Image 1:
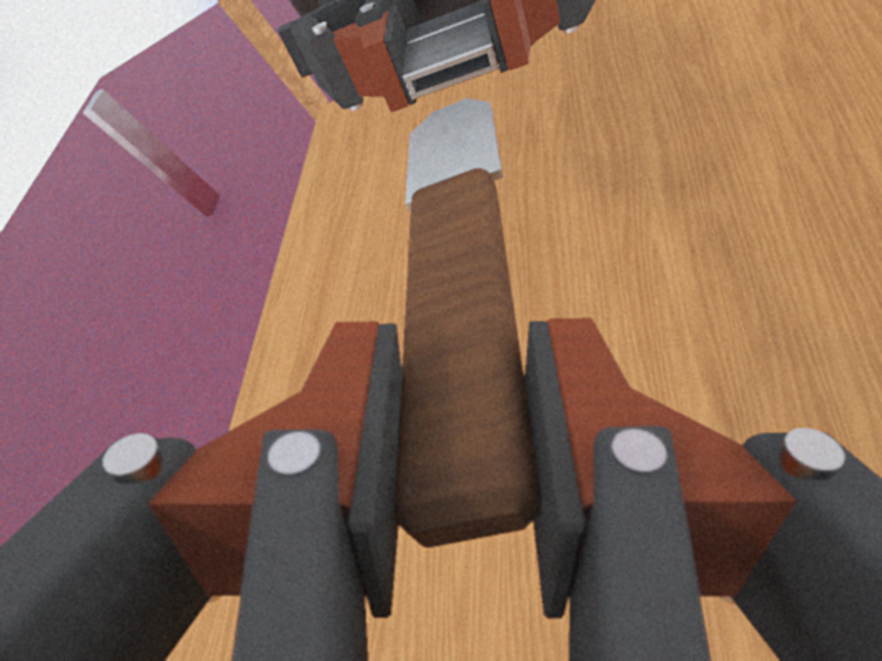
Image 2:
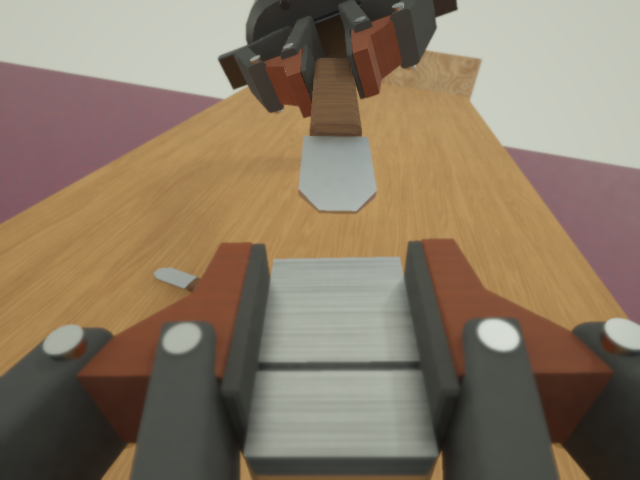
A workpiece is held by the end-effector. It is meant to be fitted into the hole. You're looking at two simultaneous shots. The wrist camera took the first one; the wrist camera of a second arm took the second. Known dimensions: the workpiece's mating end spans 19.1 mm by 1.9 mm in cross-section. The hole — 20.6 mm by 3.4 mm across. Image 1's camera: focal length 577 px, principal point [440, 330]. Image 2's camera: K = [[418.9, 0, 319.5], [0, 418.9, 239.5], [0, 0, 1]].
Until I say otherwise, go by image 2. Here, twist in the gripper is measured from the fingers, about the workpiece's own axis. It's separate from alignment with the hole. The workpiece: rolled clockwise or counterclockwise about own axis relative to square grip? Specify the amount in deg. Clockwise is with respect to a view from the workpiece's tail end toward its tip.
counterclockwise, 20.1°

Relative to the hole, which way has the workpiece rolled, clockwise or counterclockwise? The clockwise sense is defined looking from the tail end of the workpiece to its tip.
counterclockwise

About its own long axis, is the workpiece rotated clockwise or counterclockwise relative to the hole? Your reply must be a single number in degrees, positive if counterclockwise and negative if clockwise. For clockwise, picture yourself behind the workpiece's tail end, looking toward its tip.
2.9

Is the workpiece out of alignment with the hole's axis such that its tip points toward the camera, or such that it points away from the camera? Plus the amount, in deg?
away, 0.2°

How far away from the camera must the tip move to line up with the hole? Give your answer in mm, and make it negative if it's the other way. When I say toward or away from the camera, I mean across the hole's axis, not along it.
-0.2

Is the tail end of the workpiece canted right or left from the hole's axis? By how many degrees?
left, 0.1°

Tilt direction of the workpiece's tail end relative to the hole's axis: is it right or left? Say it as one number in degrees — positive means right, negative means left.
-0.1
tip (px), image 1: [450, 107]
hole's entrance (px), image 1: [450, 73]
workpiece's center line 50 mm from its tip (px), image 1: [455, 230]
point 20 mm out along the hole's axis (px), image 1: [452, 106]
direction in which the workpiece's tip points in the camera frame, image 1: [-0.01, -0.70, 0.71]
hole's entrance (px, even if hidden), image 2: [336, 269]
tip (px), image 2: [338, 212]
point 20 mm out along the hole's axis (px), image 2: [335, 209]
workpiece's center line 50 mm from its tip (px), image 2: [335, 120]
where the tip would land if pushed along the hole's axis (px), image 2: [339, 269]
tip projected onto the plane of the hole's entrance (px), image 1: [448, 74]
